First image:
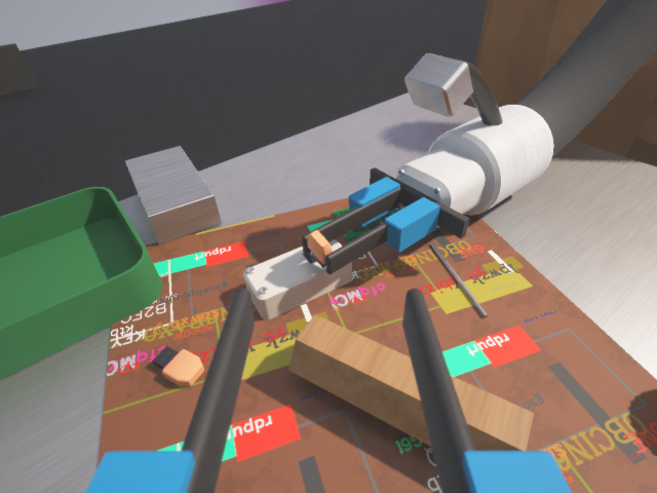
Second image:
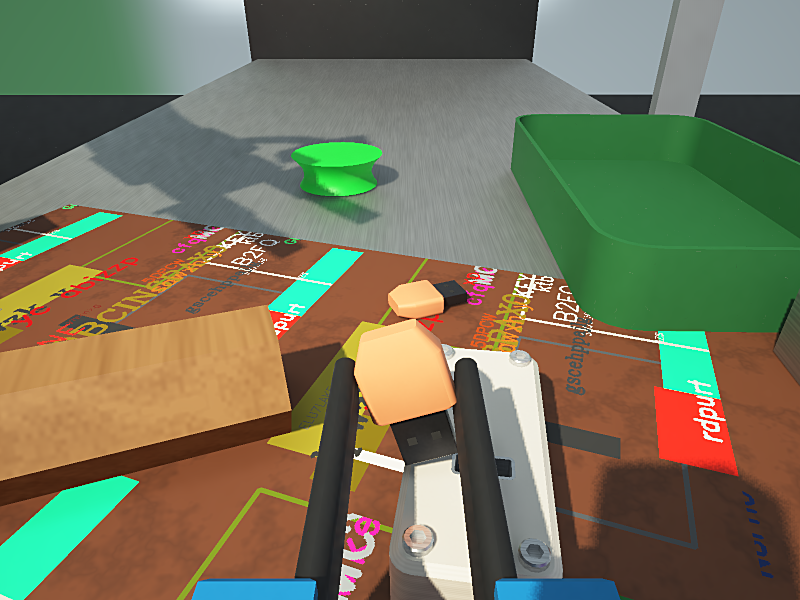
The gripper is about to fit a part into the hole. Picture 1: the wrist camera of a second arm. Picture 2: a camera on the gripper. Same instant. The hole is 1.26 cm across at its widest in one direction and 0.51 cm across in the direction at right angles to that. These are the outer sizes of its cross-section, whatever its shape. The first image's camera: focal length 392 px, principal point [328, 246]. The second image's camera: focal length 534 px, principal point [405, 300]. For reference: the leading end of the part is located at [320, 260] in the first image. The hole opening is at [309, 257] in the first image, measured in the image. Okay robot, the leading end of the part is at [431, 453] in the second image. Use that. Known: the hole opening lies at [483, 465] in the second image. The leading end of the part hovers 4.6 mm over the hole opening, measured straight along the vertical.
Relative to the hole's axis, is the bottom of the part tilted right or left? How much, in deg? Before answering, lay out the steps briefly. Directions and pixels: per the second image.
Bottom at [431, 453]
30 mm back along its center line: [388, 332]
If it were straight, that would be at [435, 339]
The difference has a component of 49.6 px left
At about 5.11 px/mm, that's 49.6 / 5.11 = 9.7 mm
Its top leans asin(9.7 / 30) = 19° that way, so its bottom points right
So: 19° right

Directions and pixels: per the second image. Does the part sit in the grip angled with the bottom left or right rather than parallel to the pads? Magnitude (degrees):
18° right

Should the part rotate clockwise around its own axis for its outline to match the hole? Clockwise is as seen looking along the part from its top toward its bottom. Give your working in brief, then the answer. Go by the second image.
Across its bottom, its midline runs from [405, 460] to [458, 447]
Matched to the hole, that would run from [406, 457] to [458, 449]
So it's rolled about 8° counterclockwise
So: yes

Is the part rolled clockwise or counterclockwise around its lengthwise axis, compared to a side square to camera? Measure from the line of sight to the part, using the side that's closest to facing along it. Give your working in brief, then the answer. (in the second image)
Across its bottom, its midline runs from [405, 460] to [458, 447]
Square to the camera, that would run from [406, 463] to [457, 444]
So it's rolled about 11° clockwise
So: clockwise

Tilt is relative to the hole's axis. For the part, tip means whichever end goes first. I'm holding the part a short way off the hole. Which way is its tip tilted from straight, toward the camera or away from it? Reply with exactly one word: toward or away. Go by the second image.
toward

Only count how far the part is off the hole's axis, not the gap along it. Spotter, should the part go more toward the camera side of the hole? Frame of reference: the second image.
No

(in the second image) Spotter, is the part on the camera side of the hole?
Yes
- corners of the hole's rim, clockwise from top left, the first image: [302, 253], [308, 251], [317, 261], [310, 264]
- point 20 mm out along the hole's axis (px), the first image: [307, 235]
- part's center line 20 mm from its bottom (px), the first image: [319, 246]
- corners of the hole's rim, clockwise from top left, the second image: [455, 454], [511, 460], [512, 477], [454, 471]
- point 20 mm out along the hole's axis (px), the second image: [490, 396]
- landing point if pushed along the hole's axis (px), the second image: [431, 468]
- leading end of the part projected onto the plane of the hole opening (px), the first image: [320, 265]
